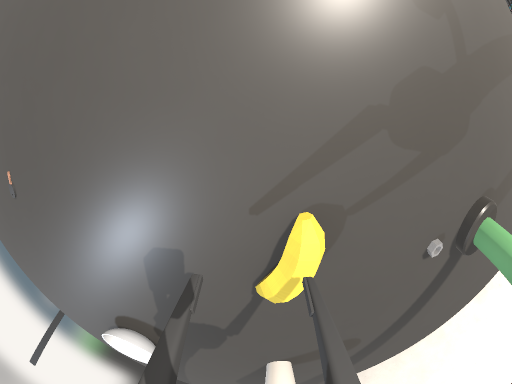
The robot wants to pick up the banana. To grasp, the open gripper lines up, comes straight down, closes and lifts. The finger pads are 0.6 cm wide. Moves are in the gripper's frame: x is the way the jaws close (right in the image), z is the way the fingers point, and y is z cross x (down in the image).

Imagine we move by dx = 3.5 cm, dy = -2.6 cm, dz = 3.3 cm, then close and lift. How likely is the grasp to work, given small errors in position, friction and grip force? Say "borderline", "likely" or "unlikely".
borderline

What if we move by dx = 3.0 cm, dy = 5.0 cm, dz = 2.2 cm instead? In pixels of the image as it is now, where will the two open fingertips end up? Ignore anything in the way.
(246, 296) and (319, 294)

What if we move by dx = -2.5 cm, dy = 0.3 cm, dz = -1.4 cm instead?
(165, 289) and (268, 297)

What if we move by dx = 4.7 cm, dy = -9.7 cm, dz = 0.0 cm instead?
(282, 132) and (401, 145)

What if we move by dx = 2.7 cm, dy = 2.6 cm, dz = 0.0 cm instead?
(241, 300) and (328, 297)

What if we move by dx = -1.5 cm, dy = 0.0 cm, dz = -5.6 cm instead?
(158, 343) and (289, 354)

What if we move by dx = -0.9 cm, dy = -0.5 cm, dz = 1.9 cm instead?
(195, 253) and (287, 256)
